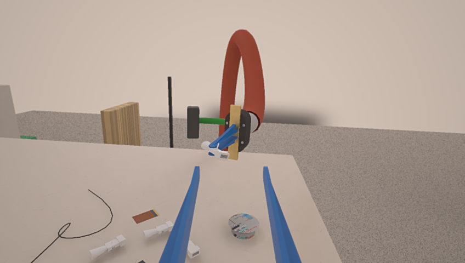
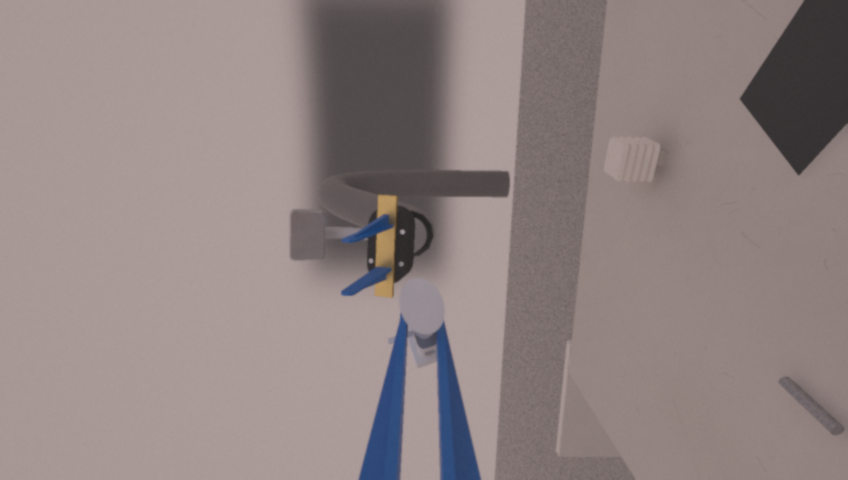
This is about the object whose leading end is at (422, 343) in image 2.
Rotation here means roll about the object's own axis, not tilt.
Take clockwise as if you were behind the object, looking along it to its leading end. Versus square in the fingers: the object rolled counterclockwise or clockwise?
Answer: Counterclockwise
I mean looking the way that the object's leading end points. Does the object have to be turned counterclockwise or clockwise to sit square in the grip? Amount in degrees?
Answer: Clockwise, 18.6°
